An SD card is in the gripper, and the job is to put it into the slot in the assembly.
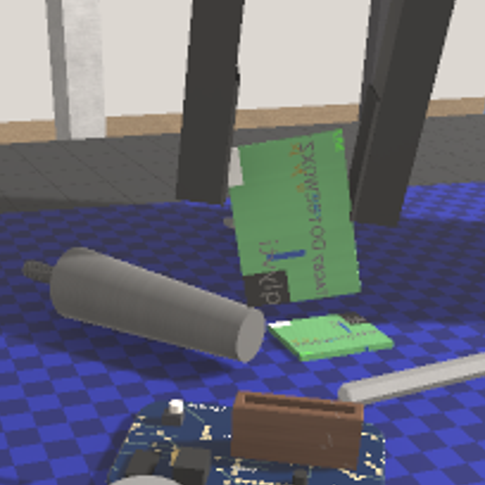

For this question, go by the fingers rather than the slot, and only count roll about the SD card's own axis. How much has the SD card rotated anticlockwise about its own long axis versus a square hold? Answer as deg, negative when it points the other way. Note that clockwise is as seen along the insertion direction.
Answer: -12.3
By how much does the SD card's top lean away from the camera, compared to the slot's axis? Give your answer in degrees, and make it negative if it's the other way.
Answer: 16.2
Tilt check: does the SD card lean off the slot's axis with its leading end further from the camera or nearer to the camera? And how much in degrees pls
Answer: 16.2 deg nearer
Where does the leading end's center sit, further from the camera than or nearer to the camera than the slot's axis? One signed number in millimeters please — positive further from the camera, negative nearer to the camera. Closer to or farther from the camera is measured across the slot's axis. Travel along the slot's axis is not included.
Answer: -2
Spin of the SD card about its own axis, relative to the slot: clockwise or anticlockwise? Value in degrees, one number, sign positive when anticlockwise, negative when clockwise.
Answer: 0.8
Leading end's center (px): (303, 299)
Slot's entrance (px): (299, 404)
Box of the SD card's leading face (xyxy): [247, 291, 360, 308]
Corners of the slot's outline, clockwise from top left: (245, 394), (354, 406), (354, 413), (243, 402)
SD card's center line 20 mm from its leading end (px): (290, 201)
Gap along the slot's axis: 26 mm
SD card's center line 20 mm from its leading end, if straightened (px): (311, 204)
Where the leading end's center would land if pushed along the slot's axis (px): (294, 408)
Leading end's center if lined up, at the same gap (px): (308, 296)
